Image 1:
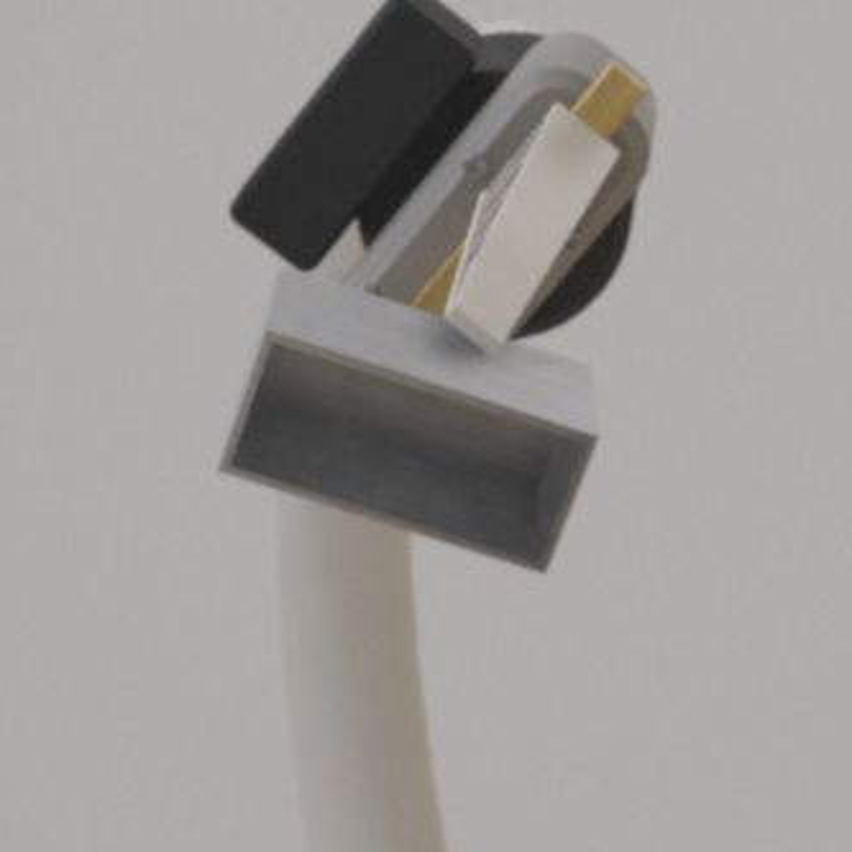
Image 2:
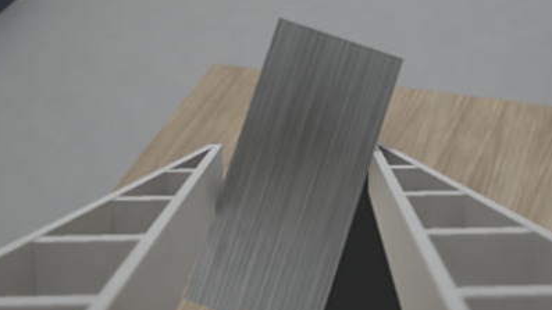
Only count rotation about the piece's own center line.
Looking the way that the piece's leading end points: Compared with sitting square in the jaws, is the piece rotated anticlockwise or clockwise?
Clockwise

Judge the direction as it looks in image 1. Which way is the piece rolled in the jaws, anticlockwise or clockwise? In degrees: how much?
Anticlockwise, 19°

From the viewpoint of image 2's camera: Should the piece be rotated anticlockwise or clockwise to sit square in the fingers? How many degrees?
Anticlockwise, 19°

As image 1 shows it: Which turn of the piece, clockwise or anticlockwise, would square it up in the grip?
Clockwise
